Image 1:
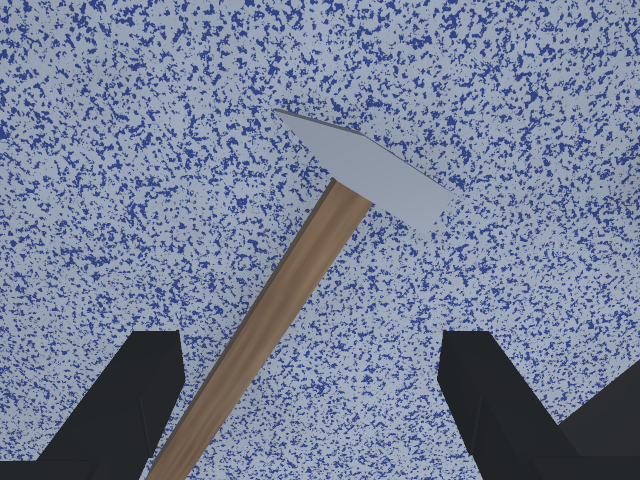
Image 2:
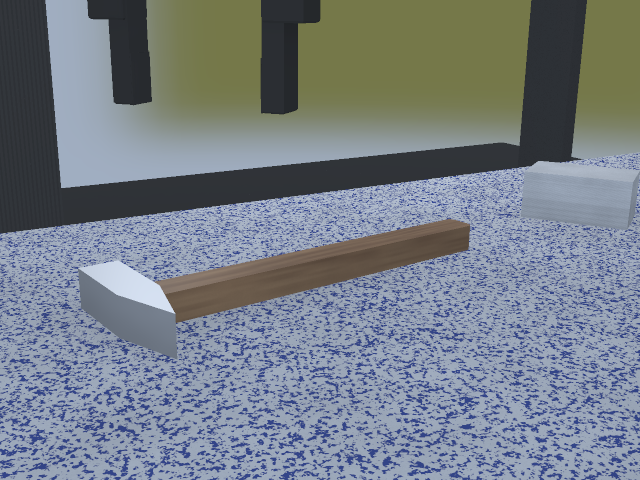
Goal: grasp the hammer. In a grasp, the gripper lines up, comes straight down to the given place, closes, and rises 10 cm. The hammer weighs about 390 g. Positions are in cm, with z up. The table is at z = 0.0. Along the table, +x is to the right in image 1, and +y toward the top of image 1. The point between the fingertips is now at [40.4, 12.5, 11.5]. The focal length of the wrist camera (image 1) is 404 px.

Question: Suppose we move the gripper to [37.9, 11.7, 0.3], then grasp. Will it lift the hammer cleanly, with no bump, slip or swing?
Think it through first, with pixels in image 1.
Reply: Open fingertips: [199, 243] and [334, 244]
Their height above the table: 0.3 cm
Way in: a finger hits the hammer at [348, 239].
Answer: No.
